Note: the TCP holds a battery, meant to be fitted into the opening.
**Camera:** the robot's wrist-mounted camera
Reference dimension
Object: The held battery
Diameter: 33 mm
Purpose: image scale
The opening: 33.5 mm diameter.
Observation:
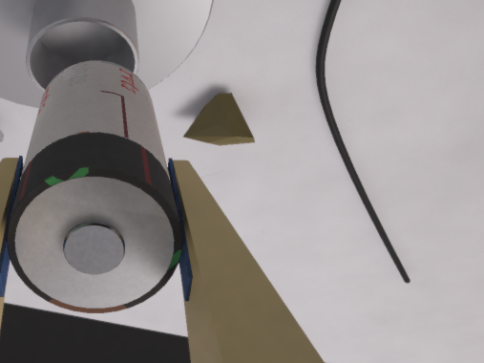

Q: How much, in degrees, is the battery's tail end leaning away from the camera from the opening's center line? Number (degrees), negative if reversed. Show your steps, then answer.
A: If it were straight, the battery would be seen about 45° from end-on
It's seen about 24° from end-on
Its tail end leans 45 - 24 = 21° toward the camera, so its tip points away from the camera
So: -21
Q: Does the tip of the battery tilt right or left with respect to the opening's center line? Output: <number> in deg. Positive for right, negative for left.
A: 1
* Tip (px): (96, 114)
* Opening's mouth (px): (82, 64)
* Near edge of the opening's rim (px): (82, 21)
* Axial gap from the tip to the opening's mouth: 21.7 mm
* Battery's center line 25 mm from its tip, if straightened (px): (95, 183)
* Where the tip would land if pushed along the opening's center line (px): (96, 65)
